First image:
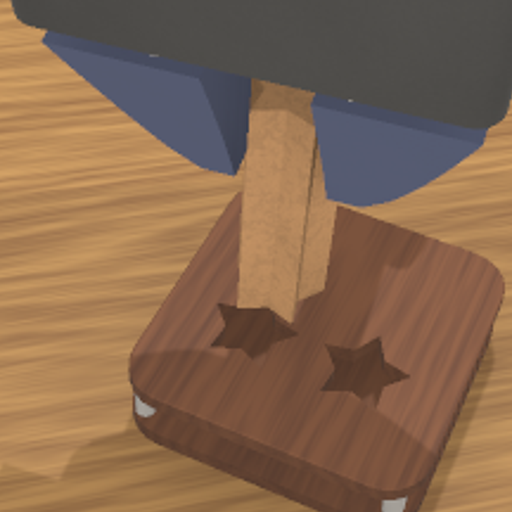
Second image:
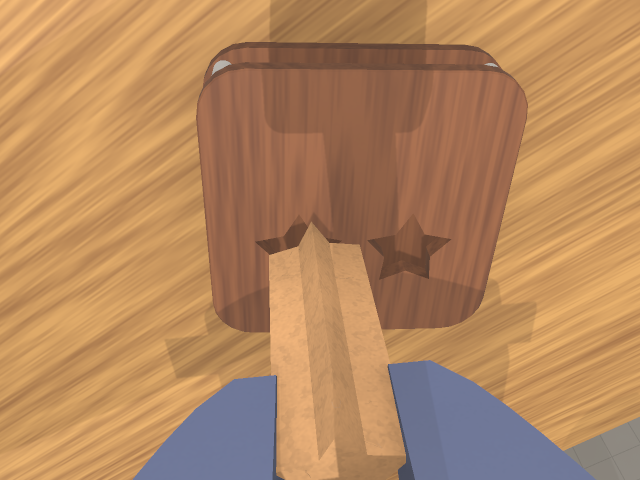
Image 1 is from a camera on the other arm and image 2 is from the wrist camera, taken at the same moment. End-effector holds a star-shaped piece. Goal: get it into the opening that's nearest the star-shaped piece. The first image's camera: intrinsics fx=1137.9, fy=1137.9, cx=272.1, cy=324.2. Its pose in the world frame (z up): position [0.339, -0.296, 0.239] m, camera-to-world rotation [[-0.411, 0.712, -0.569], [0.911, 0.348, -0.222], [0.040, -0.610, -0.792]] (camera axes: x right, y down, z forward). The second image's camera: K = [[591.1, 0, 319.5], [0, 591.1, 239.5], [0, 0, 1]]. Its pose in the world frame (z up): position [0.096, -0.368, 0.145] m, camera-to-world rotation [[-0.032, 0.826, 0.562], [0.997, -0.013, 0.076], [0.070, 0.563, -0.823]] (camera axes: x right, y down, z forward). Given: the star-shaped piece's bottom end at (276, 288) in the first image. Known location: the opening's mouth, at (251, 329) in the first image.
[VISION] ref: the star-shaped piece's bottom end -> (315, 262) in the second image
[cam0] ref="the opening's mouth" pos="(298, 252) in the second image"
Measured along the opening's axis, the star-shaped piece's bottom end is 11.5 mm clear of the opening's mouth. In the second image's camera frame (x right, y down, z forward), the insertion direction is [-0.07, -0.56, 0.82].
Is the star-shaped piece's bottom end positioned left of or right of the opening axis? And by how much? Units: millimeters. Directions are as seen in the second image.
right, 4 mm

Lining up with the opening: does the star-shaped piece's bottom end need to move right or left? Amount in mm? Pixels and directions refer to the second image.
left, 4 mm

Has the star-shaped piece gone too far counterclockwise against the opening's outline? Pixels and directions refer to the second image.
Yes

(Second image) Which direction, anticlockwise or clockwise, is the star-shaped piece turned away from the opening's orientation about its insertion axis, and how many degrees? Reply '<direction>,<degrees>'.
anticlockwise,6

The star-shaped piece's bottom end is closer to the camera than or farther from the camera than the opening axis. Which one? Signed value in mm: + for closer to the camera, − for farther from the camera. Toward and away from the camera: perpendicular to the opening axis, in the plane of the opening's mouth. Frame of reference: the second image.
5

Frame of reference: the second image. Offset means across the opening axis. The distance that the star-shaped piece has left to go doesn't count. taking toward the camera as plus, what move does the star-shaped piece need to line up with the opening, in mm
-5 mm

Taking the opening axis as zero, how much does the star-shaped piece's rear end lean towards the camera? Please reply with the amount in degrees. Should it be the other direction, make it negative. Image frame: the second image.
2

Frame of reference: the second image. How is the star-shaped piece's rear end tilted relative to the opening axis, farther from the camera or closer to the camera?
closer

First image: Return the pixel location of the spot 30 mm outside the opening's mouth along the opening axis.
(255, 246)

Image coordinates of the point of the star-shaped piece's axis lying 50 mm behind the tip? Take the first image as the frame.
(292, 126)

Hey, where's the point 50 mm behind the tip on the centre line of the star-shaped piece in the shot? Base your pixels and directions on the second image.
(338, 430)

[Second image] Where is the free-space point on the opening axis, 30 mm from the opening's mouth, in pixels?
(304, 332)

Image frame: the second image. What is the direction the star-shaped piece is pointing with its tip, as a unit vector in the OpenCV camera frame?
[-0.08, -0.53, 0.84]

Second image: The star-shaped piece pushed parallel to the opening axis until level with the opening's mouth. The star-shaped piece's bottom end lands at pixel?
(312, 235)

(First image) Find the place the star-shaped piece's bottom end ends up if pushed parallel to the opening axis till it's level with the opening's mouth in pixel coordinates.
(274, 318)

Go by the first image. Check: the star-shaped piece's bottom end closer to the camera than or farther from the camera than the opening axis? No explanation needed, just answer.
farther

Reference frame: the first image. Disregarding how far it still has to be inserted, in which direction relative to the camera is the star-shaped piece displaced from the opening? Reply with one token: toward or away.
away

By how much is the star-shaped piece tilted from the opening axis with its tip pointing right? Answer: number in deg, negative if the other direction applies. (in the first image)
-1
